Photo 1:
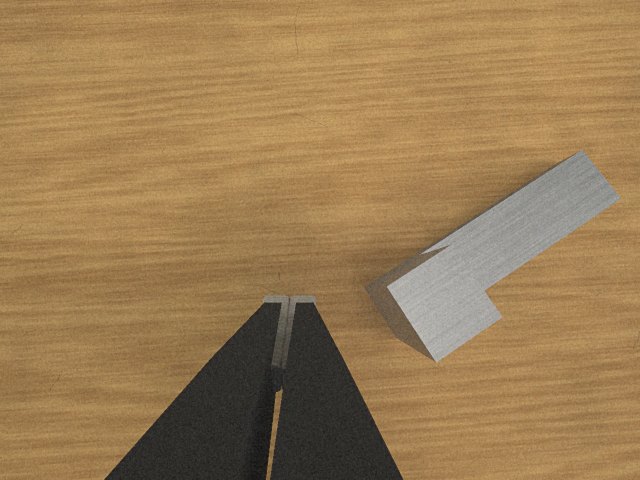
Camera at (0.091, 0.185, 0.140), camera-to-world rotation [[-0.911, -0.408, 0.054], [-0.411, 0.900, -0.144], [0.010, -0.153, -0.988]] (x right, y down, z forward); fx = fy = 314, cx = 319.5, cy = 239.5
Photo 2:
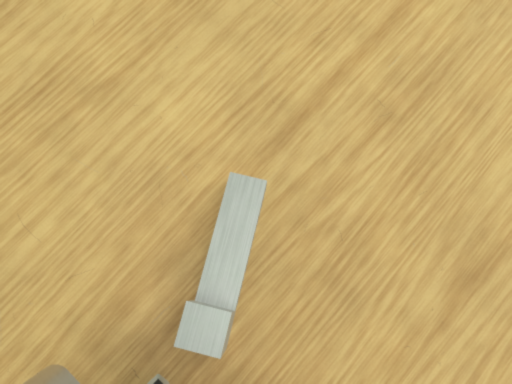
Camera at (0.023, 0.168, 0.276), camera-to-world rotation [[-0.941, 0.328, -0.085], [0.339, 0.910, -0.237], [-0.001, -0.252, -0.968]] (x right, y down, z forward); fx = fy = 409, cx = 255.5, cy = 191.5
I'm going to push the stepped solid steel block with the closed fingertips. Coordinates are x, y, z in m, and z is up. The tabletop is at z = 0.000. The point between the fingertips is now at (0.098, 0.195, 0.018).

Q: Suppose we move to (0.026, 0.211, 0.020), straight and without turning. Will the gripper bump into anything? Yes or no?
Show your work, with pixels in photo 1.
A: Path of the gripper's tip: (290, 306) to (455, 433)
Height above the table: 0.018 m to 0.020 m
Nothing is in the way.
Answer: No
